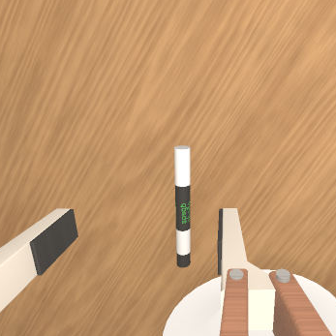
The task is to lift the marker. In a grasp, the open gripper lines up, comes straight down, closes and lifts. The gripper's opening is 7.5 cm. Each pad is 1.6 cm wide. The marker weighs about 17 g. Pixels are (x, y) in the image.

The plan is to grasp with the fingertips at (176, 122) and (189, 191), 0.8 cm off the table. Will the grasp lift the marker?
No
